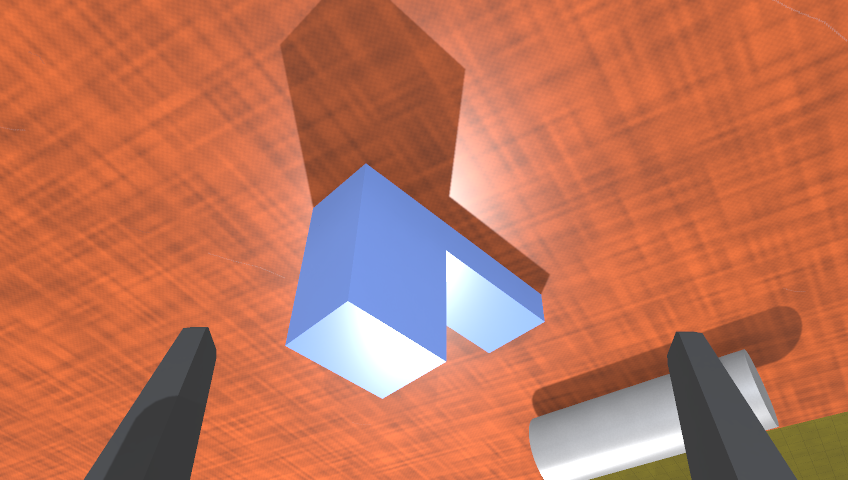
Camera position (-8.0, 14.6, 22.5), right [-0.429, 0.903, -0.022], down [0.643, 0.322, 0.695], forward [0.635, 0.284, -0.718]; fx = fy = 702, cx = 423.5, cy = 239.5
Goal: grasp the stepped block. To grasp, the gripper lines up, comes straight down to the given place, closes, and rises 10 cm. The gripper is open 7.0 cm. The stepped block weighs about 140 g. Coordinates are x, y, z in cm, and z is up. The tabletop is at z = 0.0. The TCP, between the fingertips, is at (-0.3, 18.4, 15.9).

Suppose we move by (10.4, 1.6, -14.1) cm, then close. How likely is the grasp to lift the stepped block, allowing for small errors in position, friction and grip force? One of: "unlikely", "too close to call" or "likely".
too close to call

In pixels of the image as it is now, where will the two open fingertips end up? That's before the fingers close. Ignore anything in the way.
(273, 213) and (449, 214)

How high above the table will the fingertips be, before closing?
1.8 cm
